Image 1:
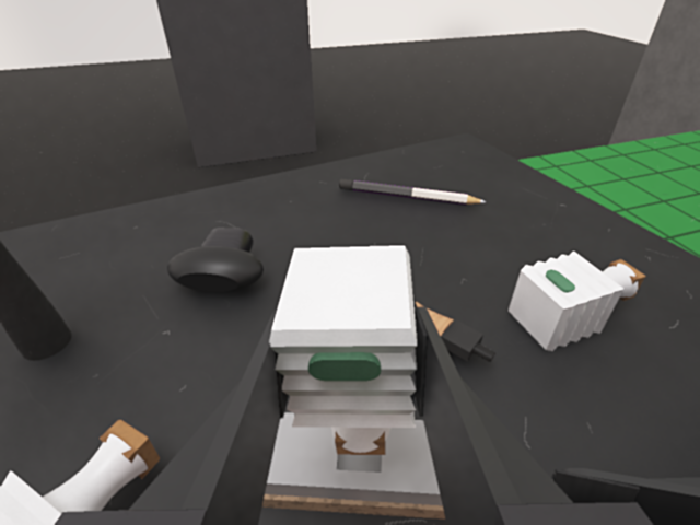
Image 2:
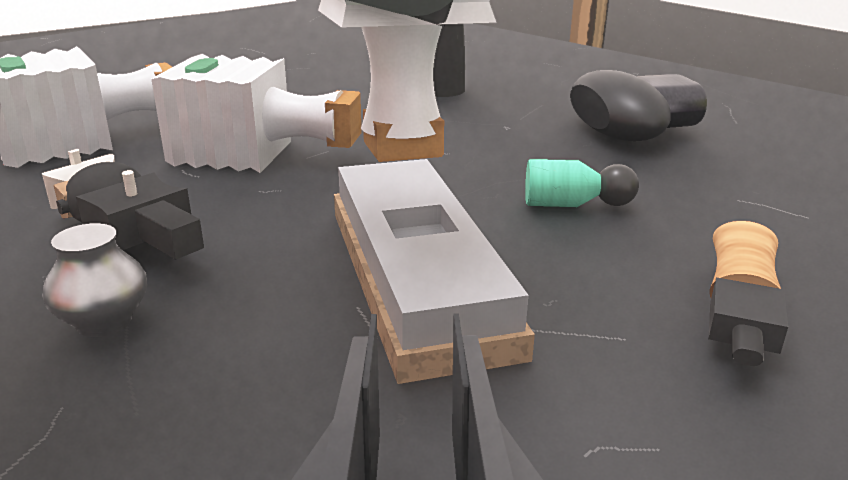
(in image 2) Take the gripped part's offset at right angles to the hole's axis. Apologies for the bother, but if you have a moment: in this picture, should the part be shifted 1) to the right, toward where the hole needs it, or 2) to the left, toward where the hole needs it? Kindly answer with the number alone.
1
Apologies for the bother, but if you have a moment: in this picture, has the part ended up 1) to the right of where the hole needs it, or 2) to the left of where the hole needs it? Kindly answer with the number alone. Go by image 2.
2
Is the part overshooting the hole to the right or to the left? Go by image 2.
left
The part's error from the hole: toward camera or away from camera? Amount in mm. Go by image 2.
Toward camera, 2.0 mm.
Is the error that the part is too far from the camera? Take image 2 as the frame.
No
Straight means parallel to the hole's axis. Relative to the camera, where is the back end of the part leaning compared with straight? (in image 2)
Away from the camera
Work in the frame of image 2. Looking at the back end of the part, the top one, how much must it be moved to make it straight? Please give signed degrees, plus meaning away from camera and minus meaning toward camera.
-4°
